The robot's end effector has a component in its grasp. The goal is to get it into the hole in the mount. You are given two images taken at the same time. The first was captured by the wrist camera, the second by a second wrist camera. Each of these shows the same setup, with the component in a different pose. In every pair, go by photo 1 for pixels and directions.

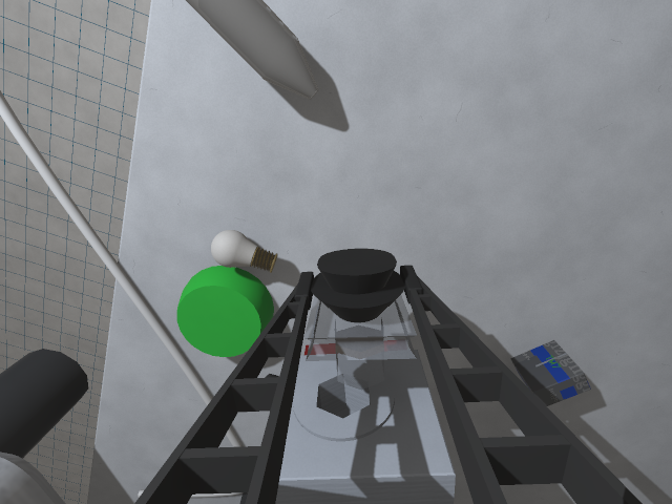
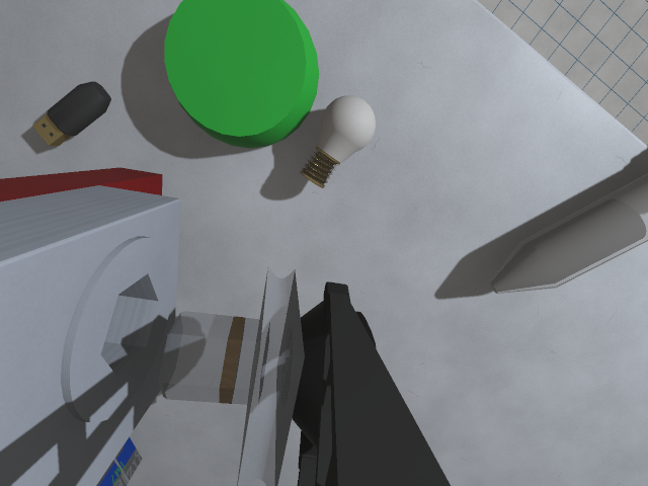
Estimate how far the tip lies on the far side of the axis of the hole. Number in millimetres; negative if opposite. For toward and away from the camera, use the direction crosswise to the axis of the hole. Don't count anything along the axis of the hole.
1
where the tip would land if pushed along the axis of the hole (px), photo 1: (361, 390)
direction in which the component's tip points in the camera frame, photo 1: [0.05, 0.97, 0.25]

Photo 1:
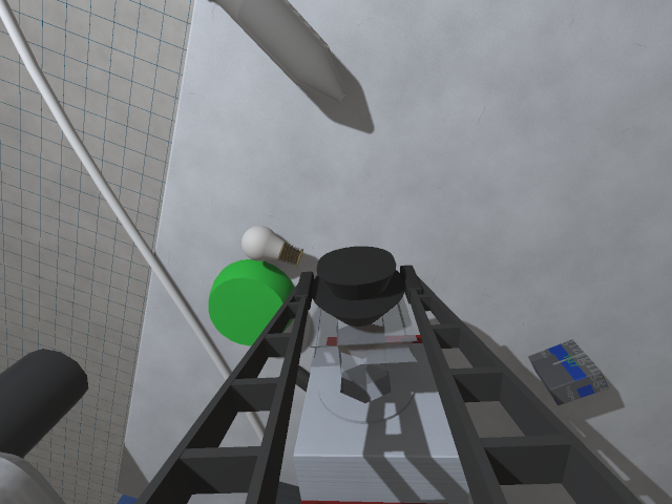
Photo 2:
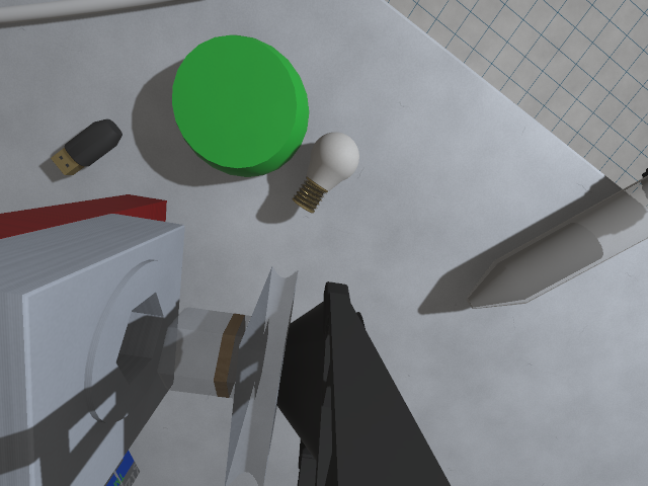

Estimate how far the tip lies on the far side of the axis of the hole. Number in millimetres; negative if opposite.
-4
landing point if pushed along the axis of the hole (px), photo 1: (364, 386)
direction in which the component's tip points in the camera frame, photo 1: [0.09, 0.93, 0.36]

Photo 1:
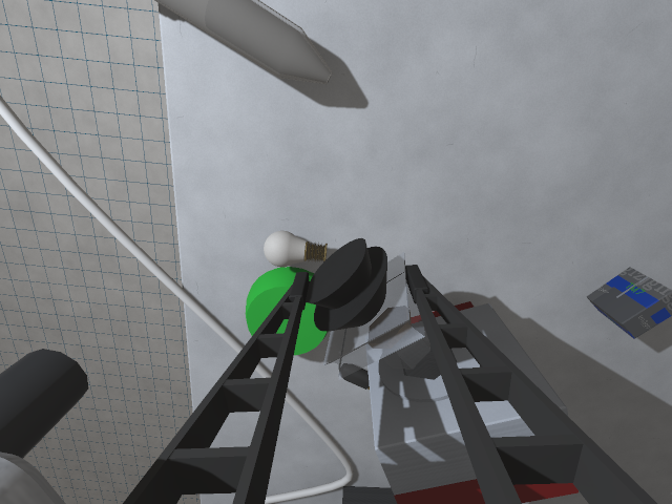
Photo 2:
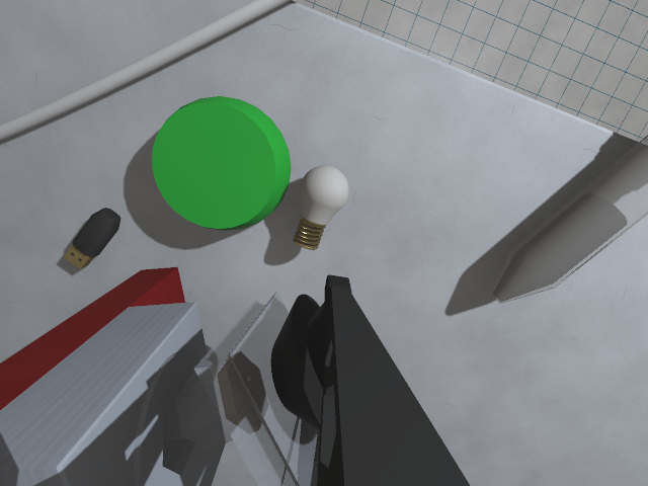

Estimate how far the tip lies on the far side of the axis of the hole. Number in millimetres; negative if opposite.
0
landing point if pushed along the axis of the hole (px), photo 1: (414, 361)
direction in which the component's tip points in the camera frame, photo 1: [0.65, 0.71, 0.28]

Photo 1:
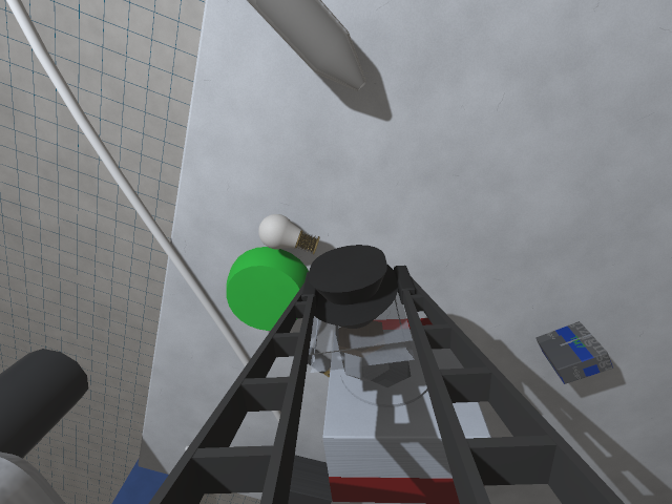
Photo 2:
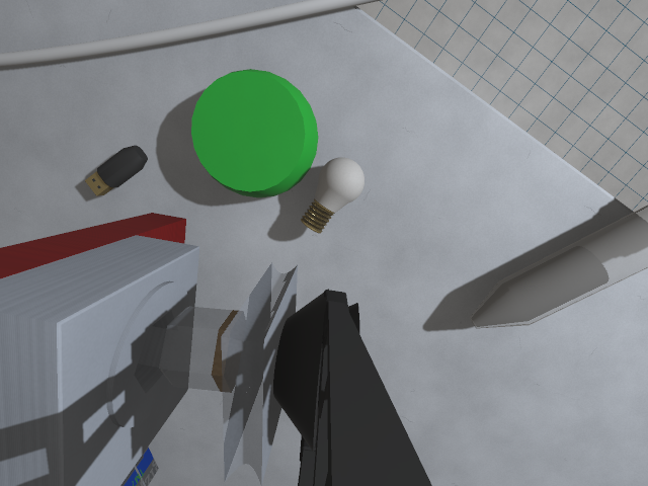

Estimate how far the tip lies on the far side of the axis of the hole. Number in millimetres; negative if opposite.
-10
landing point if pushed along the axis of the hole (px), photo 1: (367, 380)
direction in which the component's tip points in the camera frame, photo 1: [0.19, 0.88, 0.43]
